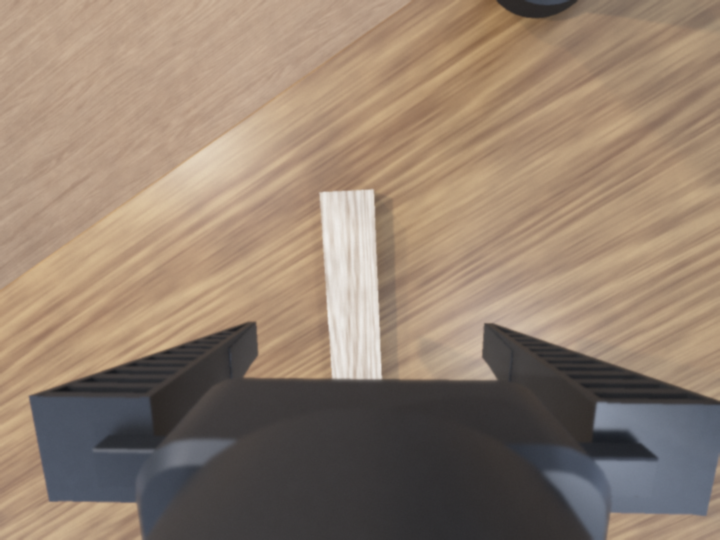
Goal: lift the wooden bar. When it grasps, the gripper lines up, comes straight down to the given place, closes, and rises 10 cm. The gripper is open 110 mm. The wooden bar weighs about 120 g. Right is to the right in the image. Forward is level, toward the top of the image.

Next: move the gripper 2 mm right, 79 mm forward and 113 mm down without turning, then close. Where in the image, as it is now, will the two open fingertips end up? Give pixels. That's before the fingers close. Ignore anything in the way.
[302, 188] and [443, 187]

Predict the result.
It's held firmly, and lifts cleanly.

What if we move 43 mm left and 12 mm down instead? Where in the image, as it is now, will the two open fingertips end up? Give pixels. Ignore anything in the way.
[183, 329] and [391, 330]
